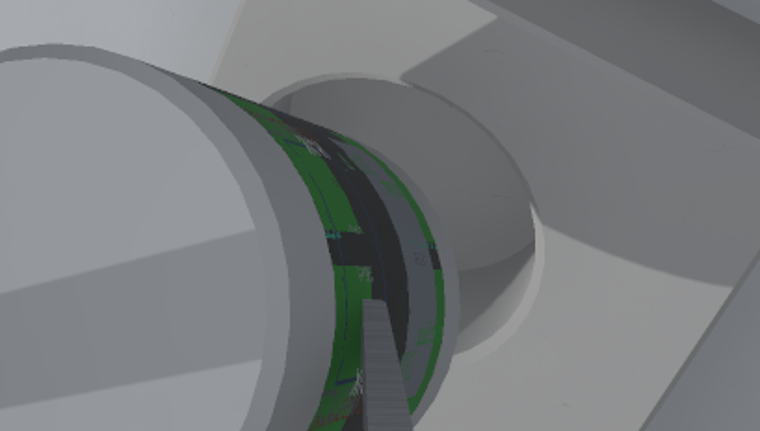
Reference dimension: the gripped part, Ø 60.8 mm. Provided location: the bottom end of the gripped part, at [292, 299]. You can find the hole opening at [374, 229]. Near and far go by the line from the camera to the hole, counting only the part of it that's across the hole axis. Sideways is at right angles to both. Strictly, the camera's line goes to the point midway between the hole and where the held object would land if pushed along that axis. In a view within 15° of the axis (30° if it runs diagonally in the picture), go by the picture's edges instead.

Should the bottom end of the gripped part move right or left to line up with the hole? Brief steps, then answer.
Leading end at [292, 299], hole at [374, 229]
Gap along the axis ≈ 30.5 mm
Pushed straight in, it lands at [346, 216]
Its miss has a component of 30.6 px left
Scale that way ≈ 5.16 px/mm
Offset = 30.6 / 5.16 = 5.9 mm
Final answer: Right
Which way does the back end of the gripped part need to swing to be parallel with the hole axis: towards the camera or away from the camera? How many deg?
29° away
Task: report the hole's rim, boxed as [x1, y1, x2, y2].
[225, 83, 533, 367]
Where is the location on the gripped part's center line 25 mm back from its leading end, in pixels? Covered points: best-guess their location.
[246, 301]
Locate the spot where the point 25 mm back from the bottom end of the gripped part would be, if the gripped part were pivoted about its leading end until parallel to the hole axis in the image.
[239, 382]
